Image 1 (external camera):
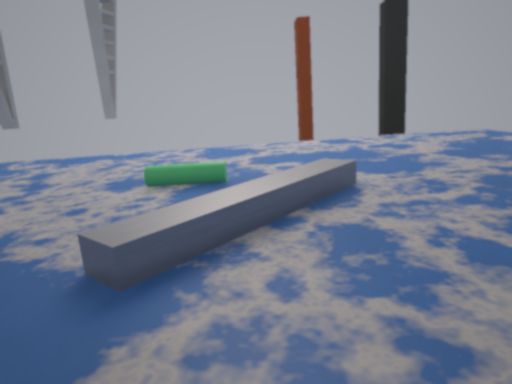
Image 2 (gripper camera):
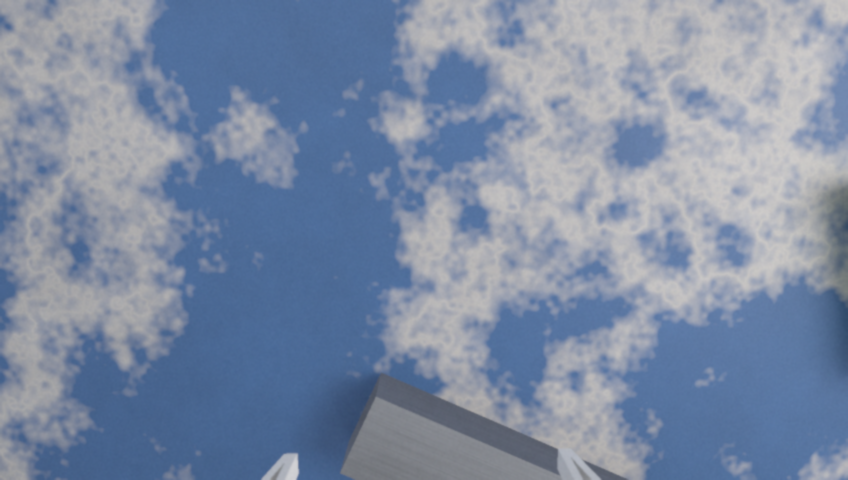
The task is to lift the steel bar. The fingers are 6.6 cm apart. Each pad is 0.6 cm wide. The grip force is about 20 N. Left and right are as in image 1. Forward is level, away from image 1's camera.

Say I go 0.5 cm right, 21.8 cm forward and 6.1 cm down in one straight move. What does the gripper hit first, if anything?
The plastic rod
